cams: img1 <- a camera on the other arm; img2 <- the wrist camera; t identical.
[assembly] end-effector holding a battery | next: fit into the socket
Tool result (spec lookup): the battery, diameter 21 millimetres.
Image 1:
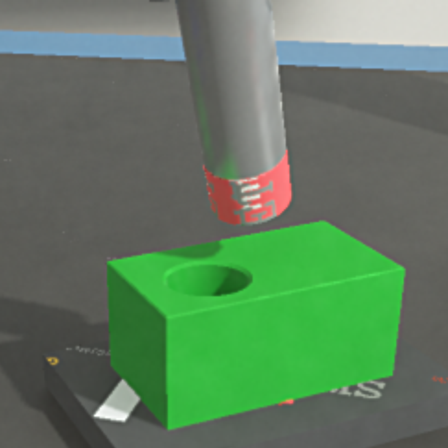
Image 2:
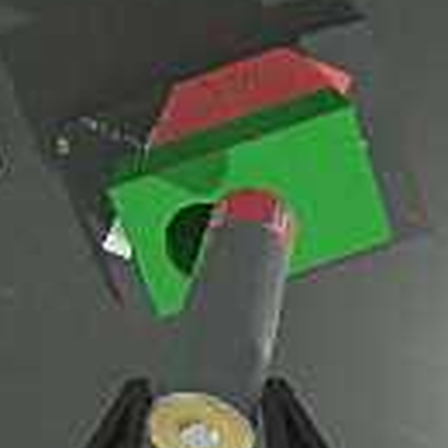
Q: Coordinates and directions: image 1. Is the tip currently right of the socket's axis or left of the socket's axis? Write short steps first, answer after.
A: Tip at (250, 200), socket at (207, 277)
Gap along the axis ≈ 16.2 mm
Pushed straight in, it lands at (248, 259)
Its miss has a component of 40.6 px right
Scale that way ≈ 3.8 px/mm
Offset = 40.6 / 3.8 = 10.7 mm
Answer: Right
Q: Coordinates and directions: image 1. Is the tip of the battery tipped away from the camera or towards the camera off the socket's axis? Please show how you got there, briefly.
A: If it were straight, the battery would be seen about 71° from end-on
It's seen about 53° from end-on
Its tail end leans 71 - 53 = 18° towards the camera, so its tip points away from the camera
Answer: Away
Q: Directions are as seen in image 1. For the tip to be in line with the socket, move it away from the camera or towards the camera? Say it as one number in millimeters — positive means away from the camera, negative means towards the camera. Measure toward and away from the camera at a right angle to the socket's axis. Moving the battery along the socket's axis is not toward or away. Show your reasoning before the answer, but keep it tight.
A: Image 1: tip at (250, 200), socket at (207, 277)
Image 2: tip at (253, 221), socket at (203, 241)
Let g be the gap along the axis, d the offset away from image 1's camera, and s the offset to the right in image 1
s ≈ 10.7 mm
In image 1 it looks 19.9 mm out along the axis: 0.92 g + 0.39 d - 0.01 s = 19.9
In image 2 it looks -5.2 mm out along the axis: 0.34 g - 0.93 d + 0.12 s = -5.2
Solving: g = 16.3 mm, d = 12.9 mm
Answer: -12.9
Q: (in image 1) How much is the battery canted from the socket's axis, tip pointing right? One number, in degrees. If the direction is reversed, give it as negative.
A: +8
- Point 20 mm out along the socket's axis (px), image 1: (208, 203)
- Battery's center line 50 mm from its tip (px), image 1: (226, 21)
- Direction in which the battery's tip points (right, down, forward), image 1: [0.21, 0.64, 0.74]
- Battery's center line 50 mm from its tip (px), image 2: (217, 360)
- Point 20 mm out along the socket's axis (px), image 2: (203, 269)
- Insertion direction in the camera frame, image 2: [0.00, -0.27, 0.96]
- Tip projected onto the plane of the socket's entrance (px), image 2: (250, 201)
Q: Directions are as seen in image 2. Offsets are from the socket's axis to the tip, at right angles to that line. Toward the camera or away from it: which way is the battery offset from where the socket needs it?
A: Toward
